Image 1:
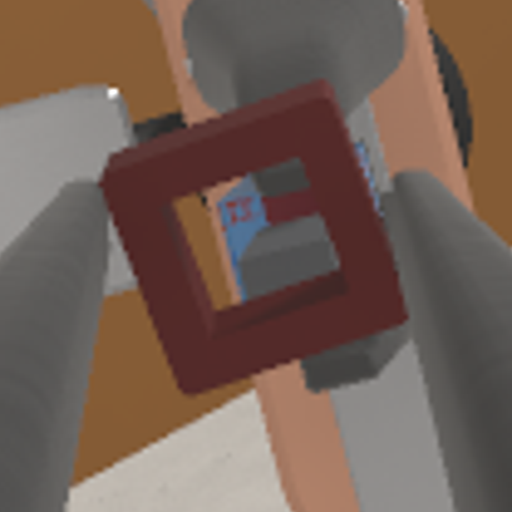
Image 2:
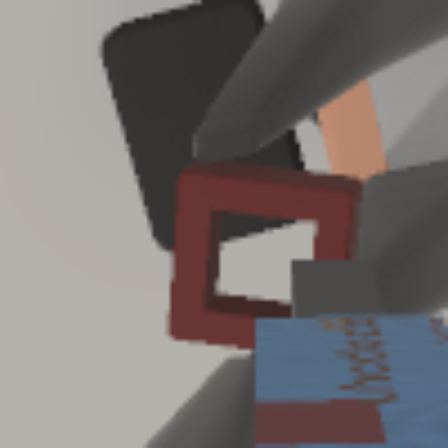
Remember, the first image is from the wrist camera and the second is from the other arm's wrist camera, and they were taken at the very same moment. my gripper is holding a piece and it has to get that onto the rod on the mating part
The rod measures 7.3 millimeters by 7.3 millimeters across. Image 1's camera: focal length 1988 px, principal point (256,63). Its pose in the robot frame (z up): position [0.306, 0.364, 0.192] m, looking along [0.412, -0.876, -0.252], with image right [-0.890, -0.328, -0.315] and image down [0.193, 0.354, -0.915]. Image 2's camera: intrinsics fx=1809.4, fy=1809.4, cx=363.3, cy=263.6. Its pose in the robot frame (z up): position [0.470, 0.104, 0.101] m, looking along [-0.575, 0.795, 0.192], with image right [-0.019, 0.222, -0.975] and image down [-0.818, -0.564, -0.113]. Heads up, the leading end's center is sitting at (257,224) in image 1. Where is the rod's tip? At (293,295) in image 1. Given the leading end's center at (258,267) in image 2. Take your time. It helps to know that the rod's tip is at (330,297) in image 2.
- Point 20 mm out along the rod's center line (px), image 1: (282,329)
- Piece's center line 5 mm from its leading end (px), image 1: (255,243)
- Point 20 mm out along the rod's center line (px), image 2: (322,247)
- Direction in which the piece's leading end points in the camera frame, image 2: [-0.14, 0.26, -0.96]
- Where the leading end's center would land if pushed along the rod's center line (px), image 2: (259,291)
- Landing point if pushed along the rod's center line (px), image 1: (264,214)
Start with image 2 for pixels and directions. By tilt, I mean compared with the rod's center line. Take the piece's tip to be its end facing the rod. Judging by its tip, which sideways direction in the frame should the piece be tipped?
Right
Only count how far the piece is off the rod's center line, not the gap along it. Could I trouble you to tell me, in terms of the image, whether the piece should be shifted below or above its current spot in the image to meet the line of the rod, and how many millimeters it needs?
Below, 0.7 mm
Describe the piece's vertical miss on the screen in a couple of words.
Too far up
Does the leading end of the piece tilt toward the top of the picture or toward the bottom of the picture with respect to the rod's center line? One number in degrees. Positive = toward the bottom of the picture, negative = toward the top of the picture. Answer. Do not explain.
1.2
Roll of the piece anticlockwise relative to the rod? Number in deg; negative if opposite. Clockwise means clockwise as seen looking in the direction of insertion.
5.5
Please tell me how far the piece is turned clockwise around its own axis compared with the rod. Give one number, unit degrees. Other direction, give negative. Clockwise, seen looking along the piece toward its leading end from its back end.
-5.5
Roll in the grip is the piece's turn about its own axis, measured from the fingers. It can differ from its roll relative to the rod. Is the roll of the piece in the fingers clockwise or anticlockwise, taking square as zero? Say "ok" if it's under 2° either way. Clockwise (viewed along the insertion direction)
Anticlockwise
